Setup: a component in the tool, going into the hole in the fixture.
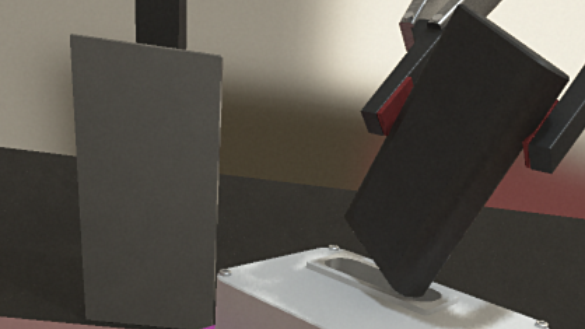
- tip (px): (381, 254)
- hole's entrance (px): (380, 278)
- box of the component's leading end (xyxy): [345, 215, 420, 296]
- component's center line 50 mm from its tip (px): (443, 150)
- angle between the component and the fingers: 50 deg
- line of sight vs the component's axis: 65 deg
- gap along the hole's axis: 11.8 mm
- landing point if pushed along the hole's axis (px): (377, 280)

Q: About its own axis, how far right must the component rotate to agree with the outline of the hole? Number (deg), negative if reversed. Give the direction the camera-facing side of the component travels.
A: 20

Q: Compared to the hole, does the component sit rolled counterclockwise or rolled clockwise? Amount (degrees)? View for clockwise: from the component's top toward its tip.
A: clockwise, 20 deg

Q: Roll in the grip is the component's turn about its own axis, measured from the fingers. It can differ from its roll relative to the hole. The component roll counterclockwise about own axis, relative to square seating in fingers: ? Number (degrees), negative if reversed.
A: -18

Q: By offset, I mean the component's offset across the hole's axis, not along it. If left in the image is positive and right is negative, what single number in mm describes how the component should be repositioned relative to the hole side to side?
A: -1.2 mm

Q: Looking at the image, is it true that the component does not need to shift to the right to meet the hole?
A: No

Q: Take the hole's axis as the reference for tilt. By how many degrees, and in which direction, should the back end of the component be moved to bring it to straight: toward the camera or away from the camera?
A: 10°, away from the camera
